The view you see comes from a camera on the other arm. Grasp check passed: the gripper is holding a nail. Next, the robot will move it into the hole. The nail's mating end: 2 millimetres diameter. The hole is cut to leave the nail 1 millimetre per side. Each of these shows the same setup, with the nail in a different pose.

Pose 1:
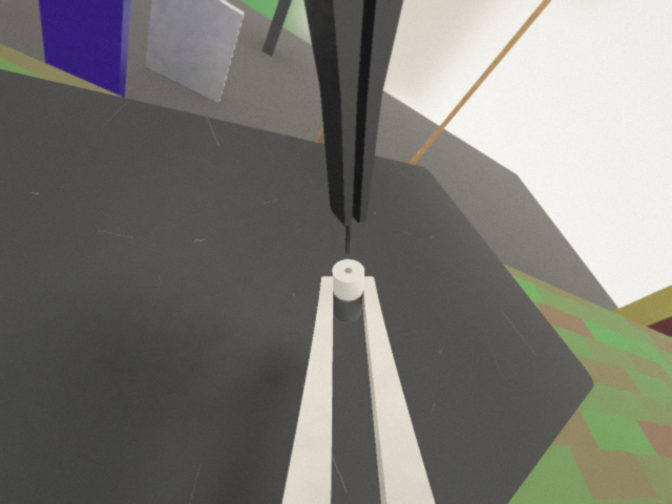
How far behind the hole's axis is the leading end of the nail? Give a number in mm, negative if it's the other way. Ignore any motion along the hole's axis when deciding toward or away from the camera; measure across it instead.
5.4
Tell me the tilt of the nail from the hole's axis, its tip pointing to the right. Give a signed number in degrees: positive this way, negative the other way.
0
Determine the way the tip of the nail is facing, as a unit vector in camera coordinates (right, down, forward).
[0.01, 0.77, 0.64]

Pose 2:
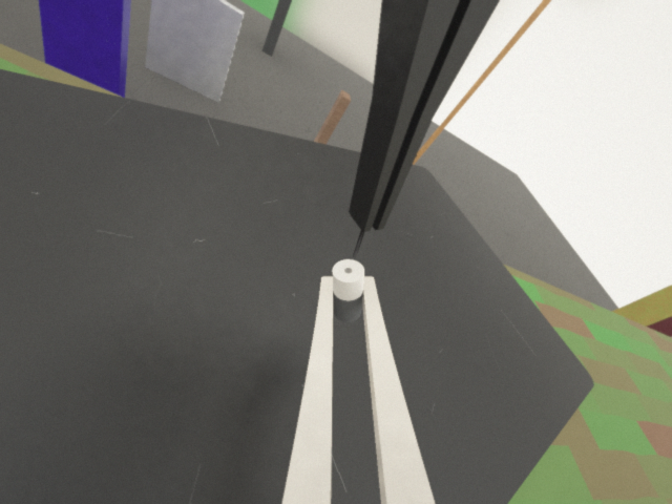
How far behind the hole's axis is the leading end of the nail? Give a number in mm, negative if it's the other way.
8.5
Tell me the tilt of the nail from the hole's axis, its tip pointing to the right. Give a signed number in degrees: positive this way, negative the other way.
-11
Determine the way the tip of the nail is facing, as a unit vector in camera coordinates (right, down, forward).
[-0.19, 0.73, 0.66]

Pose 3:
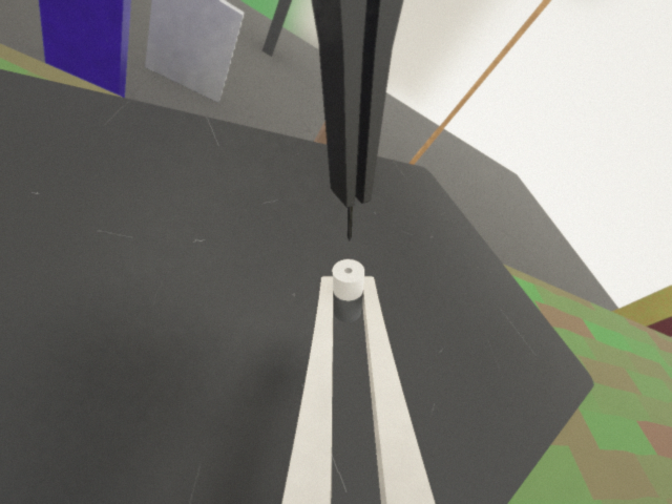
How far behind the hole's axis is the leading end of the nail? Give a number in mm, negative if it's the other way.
0.1
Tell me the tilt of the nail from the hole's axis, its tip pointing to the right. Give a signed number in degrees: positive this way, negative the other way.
0
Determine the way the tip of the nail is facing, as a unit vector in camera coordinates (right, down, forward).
[0.01, 0.74, 0.67]

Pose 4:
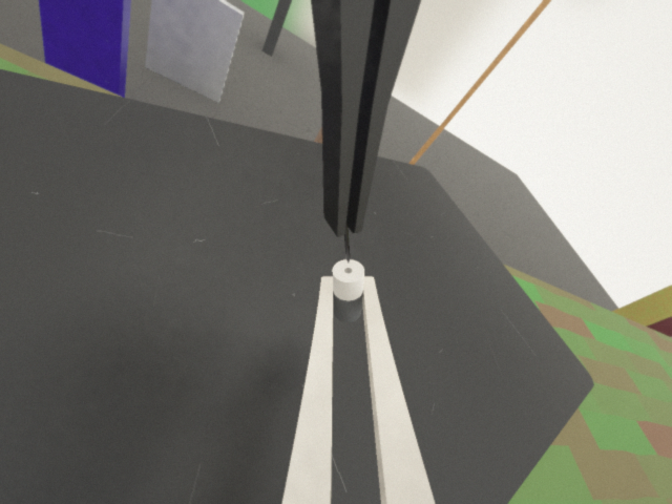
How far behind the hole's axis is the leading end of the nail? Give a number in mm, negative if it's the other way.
1.2
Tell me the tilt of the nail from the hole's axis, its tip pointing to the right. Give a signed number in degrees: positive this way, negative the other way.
4
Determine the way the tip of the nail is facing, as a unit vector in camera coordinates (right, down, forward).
[0.08, 0.72, 0.69]

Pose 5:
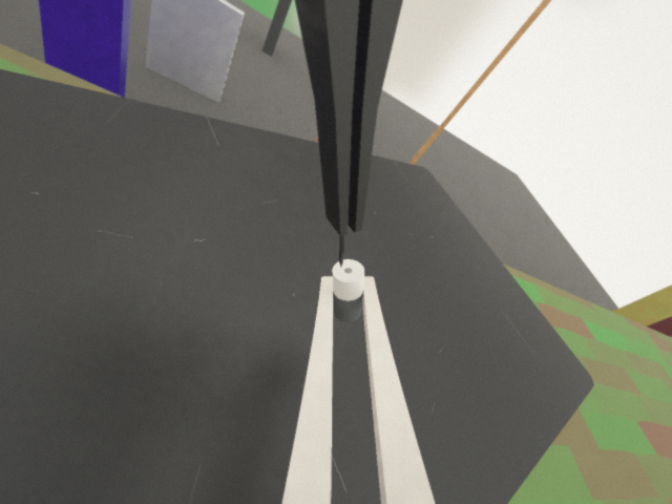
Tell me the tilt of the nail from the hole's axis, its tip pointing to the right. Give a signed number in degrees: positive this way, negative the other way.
-1
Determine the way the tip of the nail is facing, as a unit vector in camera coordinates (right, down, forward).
[-0.01, 0.81, 0.58]

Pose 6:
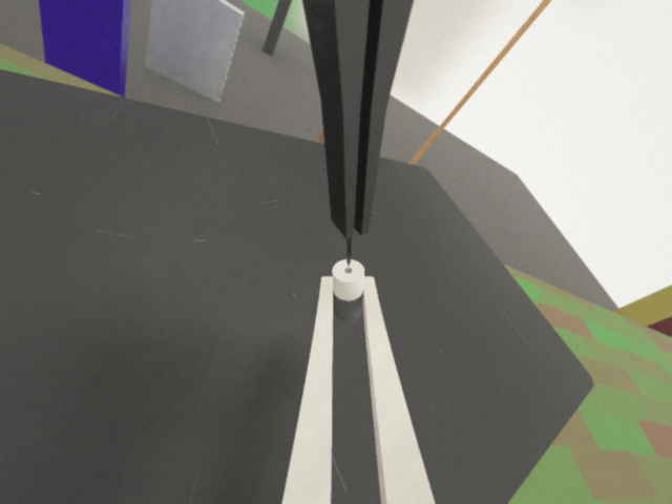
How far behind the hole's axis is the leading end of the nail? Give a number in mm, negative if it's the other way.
0.0
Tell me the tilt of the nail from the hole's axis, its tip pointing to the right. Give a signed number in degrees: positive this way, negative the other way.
0
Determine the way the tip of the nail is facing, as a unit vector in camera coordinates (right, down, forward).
[0.01, 0.74, 0.67]

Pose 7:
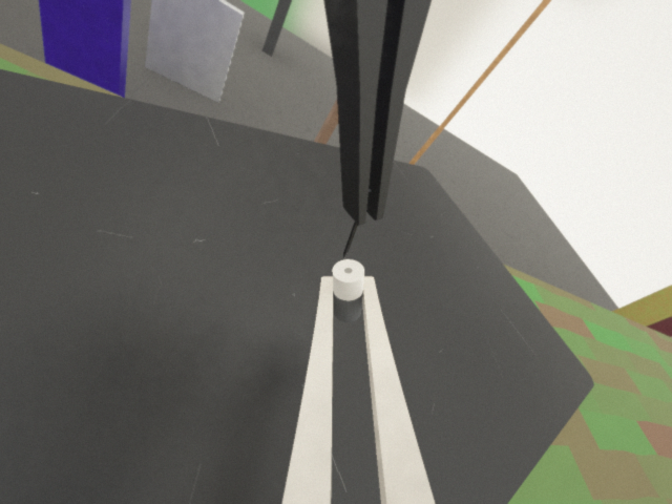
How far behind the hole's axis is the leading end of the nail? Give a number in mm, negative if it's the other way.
0.8
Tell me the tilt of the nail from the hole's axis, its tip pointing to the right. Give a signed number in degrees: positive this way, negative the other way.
-16
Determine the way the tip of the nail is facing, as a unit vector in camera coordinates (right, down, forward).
[-0.27, 0.81, 0.52]

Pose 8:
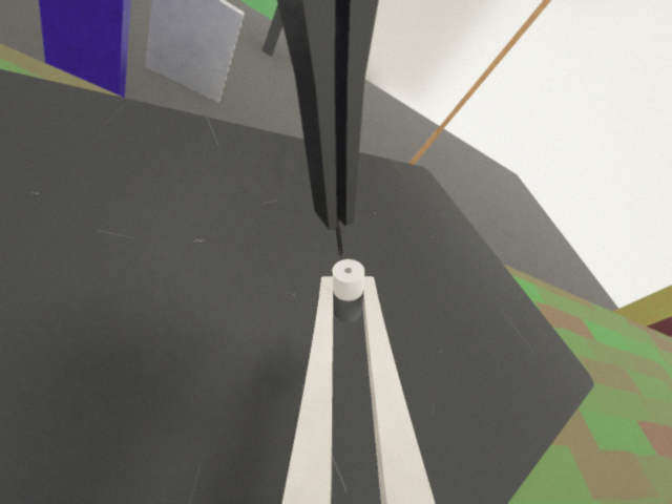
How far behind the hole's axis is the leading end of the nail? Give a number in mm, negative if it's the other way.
-3.2
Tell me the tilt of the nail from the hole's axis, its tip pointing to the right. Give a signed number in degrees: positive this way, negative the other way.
5
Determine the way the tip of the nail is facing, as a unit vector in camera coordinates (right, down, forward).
[0.10, 0.71, 0.70]
